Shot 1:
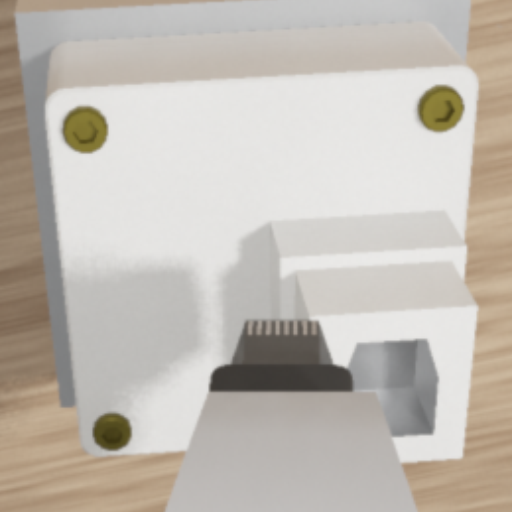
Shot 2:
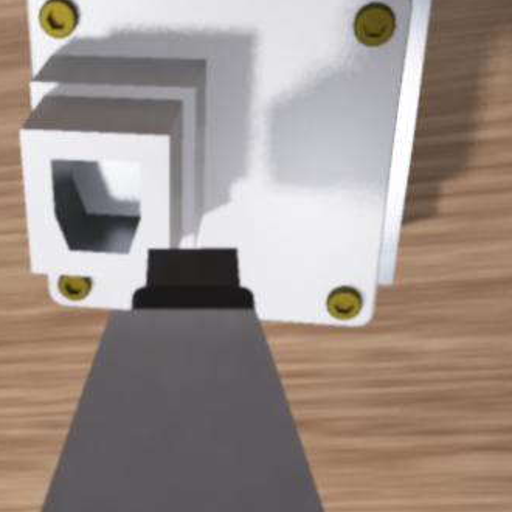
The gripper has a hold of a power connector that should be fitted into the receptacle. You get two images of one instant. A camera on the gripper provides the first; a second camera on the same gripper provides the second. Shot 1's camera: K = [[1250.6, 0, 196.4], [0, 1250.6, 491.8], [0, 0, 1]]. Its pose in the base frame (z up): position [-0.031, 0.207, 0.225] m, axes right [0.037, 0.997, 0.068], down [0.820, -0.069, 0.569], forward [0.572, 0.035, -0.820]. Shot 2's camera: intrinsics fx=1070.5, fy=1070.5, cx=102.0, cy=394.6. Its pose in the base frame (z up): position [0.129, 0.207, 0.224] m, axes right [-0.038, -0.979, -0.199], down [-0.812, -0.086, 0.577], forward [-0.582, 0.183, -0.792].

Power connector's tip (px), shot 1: [282, 371]
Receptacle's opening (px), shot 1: [389, 390]
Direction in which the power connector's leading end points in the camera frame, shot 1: [0.07, -0.58, 0.81]
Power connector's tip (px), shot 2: [192, 291]
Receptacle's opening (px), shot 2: [96, 208]
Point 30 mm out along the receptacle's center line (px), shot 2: [50, 308]
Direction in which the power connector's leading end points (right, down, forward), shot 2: [0.07, -0.58, 0.81]
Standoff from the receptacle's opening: 8 mm
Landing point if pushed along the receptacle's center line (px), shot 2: [198, 265]
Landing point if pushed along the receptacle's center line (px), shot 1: [274, 341]
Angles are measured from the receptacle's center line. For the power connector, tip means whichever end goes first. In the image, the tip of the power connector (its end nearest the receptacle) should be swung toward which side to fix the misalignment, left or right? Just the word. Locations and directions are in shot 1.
left
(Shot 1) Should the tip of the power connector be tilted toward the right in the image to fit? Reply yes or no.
no
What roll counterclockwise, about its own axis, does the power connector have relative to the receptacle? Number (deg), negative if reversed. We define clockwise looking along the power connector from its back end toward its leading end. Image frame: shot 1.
0
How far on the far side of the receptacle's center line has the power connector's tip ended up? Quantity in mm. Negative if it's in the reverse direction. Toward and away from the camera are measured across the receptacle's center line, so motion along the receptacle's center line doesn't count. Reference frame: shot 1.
-13
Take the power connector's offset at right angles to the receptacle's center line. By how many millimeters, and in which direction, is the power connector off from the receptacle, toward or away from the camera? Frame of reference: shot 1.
13 mm toward the camera
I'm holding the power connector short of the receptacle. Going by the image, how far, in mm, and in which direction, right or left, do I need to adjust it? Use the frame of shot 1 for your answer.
13 mm, right
